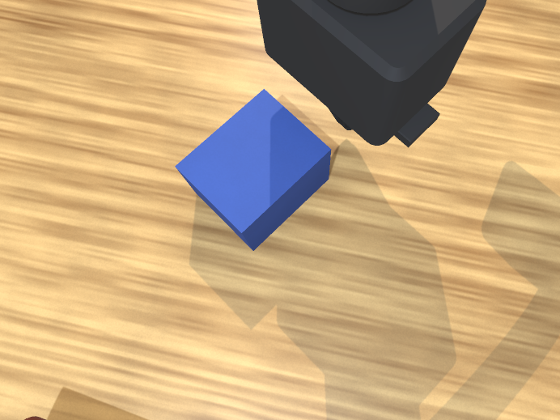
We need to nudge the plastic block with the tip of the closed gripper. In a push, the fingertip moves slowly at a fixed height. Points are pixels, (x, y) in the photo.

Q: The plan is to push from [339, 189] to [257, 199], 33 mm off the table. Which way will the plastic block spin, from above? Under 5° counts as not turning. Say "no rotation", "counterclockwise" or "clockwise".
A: clockwise
